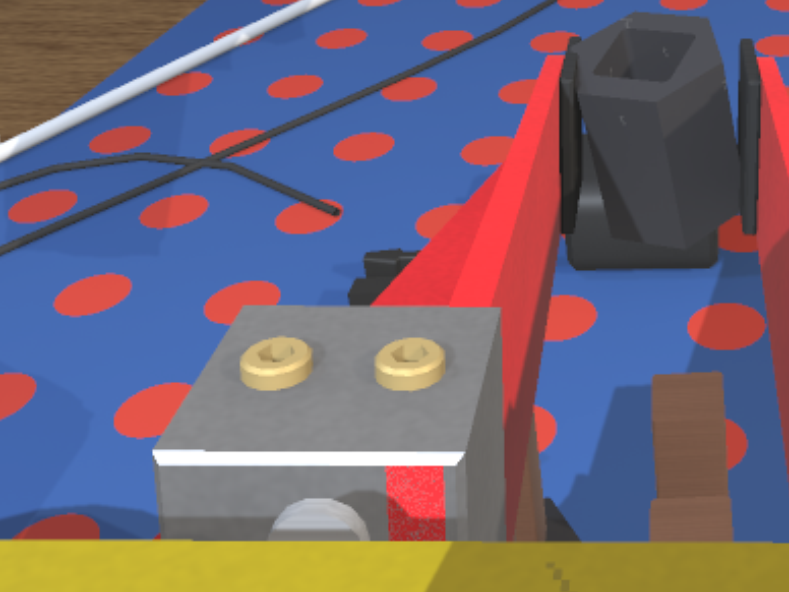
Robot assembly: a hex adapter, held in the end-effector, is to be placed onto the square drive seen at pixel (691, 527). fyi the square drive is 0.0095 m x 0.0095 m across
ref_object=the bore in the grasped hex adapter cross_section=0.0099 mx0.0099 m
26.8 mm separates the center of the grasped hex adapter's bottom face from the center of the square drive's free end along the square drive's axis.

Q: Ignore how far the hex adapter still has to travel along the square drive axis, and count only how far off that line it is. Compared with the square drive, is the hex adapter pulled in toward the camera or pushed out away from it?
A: Pushed out
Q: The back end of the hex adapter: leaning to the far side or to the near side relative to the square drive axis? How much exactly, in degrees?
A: near side, 10°
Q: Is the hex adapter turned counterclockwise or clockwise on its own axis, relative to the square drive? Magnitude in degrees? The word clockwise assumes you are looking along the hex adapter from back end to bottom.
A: clockwise, 23°
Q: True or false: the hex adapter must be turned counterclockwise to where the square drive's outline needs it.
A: True
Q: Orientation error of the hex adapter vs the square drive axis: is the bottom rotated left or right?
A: right
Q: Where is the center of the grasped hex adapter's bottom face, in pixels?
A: (674, 199)
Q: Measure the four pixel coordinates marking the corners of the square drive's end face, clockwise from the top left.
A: (650, 499), (730, 495), (734, 556), (649, 561)
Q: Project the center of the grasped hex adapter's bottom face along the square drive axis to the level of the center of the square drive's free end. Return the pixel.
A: (684, 372)
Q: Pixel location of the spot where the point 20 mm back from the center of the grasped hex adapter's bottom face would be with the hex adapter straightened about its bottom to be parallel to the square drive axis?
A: (665, 56)
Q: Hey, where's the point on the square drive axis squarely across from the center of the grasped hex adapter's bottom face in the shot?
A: (679, 332)
